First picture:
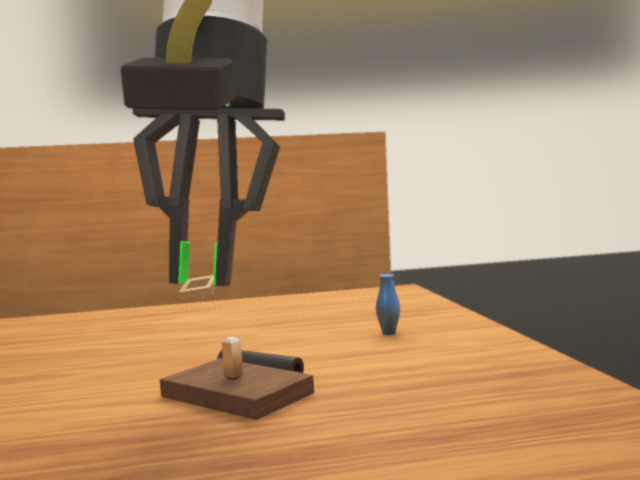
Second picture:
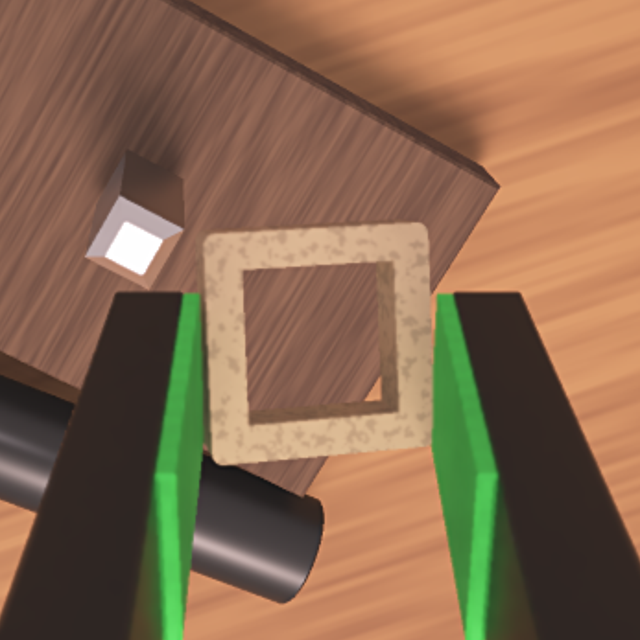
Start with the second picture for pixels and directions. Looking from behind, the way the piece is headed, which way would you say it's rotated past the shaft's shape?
Counterclockwise.

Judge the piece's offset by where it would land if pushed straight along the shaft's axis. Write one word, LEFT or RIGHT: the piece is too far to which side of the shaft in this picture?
RIGHT

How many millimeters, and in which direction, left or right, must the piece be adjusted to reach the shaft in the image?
18.1 mm, left

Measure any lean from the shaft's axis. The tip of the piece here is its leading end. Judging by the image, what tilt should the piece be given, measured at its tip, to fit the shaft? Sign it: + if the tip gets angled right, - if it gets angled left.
8°

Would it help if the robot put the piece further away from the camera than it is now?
Yes

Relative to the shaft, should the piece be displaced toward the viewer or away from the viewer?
Away from the viewer

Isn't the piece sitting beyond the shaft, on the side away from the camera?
No

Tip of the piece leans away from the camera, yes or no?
Yes

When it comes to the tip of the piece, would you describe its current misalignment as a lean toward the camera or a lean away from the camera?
Away
